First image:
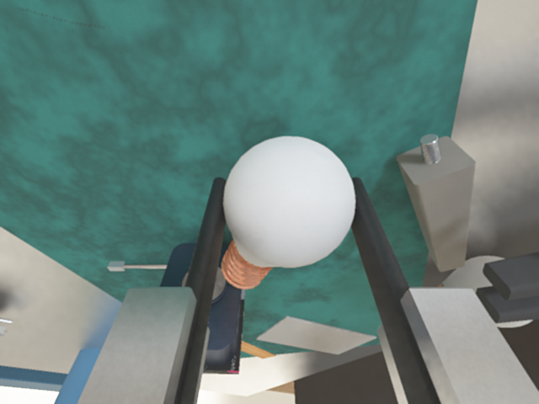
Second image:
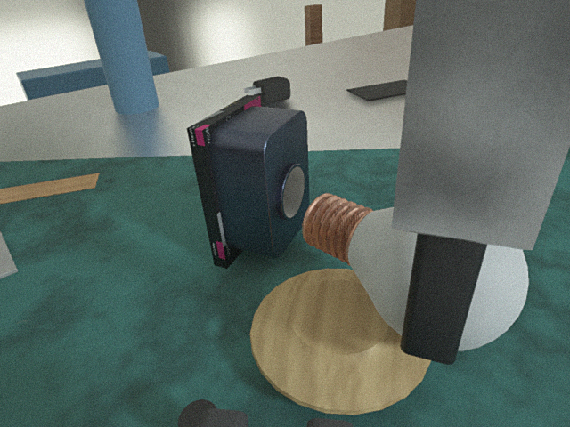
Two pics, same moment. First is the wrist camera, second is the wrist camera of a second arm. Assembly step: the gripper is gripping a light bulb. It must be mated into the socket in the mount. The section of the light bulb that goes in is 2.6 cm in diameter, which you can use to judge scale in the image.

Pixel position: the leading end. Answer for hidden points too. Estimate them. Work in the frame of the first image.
(242, 268)
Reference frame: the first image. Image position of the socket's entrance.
(204, 282)
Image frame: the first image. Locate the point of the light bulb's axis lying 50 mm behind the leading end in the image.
(279, 213)
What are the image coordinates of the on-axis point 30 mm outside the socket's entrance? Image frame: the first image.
(198, 255)
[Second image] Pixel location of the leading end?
(319, 218)
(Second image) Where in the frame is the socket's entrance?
(294, 192)
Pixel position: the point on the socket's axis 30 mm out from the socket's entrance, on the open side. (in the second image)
(348, 201)
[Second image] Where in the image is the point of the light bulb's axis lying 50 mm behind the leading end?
(420, 263)
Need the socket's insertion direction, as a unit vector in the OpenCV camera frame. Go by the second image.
[-0.90, -0.18, 0.39]
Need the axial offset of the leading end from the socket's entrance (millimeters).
23.9 mm
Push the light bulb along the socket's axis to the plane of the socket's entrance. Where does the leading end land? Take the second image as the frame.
(272, 209)
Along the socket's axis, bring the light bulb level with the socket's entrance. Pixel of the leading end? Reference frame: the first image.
(242, 289)
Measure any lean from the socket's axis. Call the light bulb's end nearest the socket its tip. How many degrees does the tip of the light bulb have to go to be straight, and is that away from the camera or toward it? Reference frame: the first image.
5°, toward the camera
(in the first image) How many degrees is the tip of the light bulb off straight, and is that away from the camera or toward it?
5°, away from the camera
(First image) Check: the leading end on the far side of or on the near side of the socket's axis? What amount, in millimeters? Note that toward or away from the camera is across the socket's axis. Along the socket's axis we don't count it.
Near side, 9.3 mm
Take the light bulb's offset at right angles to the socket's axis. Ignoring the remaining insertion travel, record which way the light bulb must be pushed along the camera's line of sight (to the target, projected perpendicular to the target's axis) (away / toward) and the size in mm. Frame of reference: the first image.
Away, 9.3 mm
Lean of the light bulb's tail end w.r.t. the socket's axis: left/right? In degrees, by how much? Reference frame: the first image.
Right, 19 degrees
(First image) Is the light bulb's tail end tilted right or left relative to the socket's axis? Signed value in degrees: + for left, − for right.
-19
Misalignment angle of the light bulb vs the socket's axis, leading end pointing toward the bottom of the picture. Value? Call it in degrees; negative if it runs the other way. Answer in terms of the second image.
-10
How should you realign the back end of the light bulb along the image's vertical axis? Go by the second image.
Tilt it up
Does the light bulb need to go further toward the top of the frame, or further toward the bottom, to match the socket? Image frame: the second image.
Further toward the top
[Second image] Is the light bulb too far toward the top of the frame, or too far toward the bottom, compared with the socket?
Too far toward the bottom
